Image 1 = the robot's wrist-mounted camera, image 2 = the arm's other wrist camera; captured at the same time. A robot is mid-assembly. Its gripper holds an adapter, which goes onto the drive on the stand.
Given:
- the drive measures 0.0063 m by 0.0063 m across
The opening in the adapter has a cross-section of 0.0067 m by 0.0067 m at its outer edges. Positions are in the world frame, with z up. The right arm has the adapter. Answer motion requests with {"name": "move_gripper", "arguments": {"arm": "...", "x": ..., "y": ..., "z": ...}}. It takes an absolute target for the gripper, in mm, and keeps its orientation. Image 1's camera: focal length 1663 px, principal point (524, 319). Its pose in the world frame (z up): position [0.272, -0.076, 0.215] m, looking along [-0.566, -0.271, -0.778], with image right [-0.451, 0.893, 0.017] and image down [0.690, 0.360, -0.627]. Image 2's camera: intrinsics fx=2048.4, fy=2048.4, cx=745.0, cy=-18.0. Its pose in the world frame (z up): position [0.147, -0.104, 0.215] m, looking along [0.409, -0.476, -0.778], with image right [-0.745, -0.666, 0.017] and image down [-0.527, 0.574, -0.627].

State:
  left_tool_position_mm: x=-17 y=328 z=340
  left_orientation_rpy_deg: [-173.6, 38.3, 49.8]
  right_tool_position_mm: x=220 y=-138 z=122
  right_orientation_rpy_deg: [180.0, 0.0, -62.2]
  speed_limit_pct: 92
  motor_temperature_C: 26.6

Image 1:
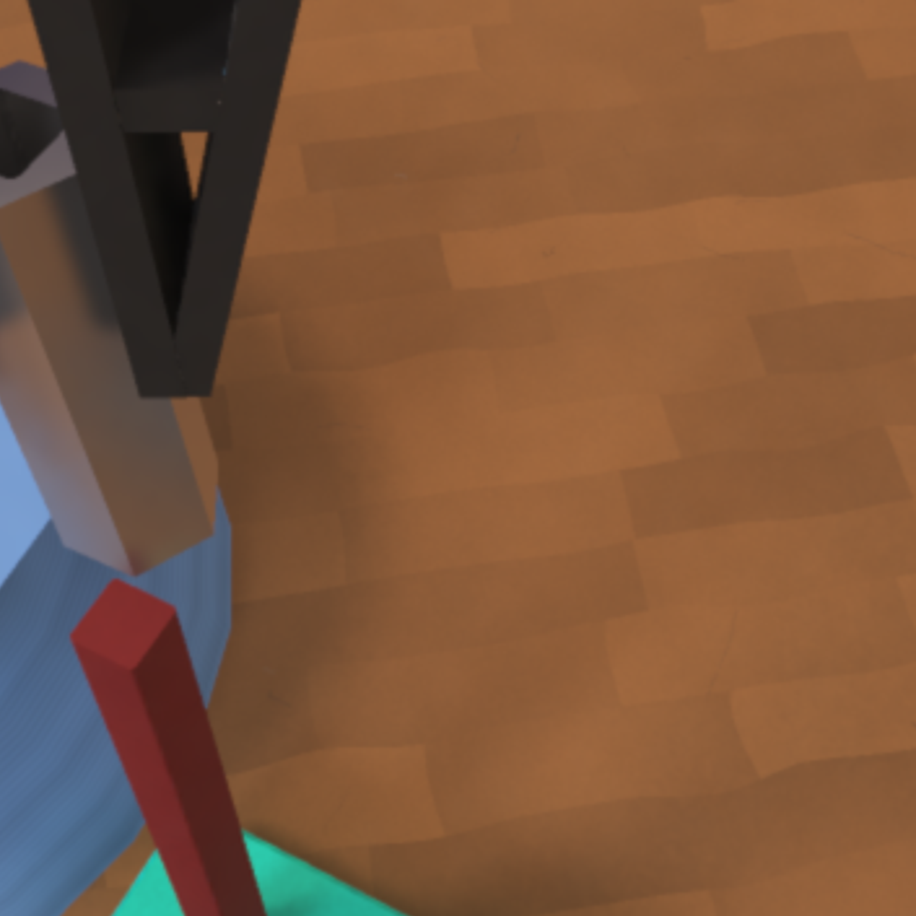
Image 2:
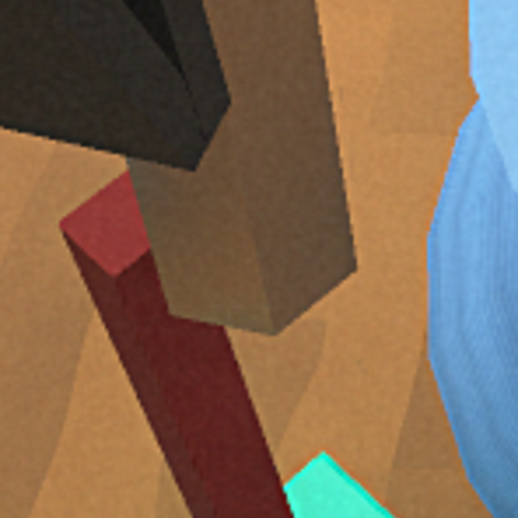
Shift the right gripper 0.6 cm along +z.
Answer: {"name": "move_gripper", "arguments": {"arm": "right", "x": 220, "y": -138, "z": 128}}
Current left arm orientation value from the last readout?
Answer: [-173.6, 38.3, 49.8]
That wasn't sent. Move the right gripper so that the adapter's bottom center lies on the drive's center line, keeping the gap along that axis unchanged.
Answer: {"name": "move_gripper", "arguments": {"arm": "right", "x": 229, "y": -134, "z": 122}}
